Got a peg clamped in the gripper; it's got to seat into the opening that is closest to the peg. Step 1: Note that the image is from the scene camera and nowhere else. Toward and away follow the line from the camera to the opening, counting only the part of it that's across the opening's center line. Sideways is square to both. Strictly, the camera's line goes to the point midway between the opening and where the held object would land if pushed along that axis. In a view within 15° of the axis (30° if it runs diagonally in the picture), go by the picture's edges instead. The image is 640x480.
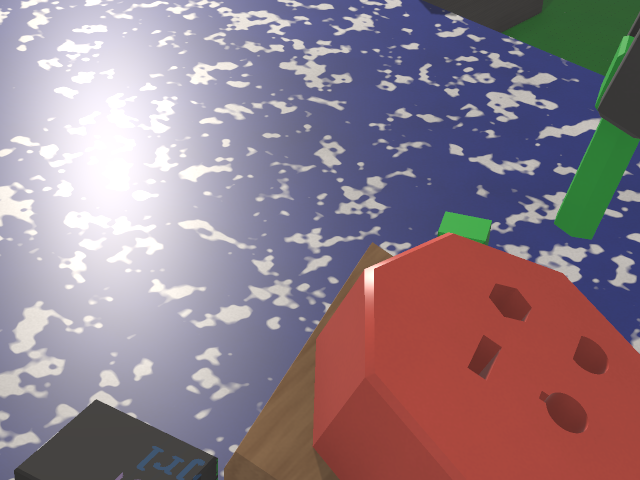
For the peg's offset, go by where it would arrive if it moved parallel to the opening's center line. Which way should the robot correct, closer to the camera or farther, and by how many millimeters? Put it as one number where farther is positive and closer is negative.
-7.3 mm
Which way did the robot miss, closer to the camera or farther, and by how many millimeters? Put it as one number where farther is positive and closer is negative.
+7.3 mm
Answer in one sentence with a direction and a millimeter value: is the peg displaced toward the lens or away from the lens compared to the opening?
It is displaced 7.3 mm away from the lens.
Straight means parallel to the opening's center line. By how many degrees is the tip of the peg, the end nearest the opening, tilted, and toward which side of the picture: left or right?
12.6° to the right
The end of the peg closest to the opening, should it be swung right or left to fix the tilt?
It should be swung left.
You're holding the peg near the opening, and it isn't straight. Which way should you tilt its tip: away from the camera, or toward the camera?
away
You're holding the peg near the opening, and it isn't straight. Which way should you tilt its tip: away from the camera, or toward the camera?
away
